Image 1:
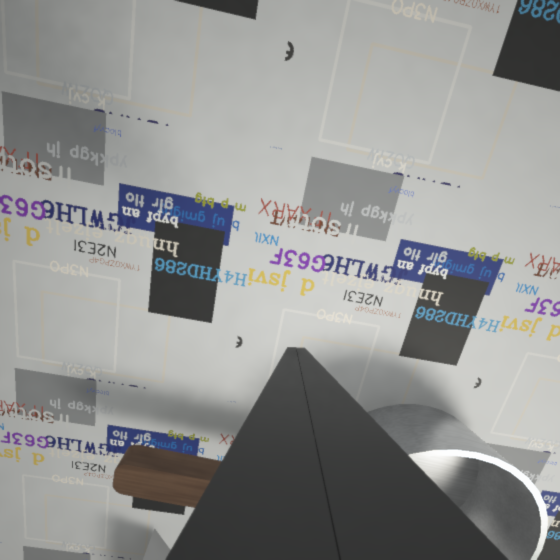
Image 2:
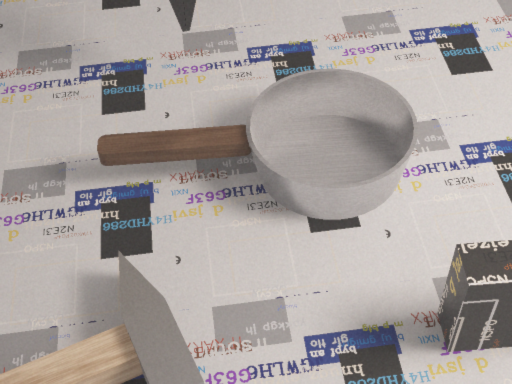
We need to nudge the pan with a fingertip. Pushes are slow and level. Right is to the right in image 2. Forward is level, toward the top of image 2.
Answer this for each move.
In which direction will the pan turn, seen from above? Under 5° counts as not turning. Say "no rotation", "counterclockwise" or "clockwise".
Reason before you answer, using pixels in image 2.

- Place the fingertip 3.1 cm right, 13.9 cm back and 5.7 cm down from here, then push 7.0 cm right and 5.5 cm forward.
Center of mass: [319, 150]
Path: [220, 190] to [304, 140]
Looking along the push, its line passes 2.3 cm left of the center of mass.
Pushing on the left turns it clockwise.
Answer: clockwise
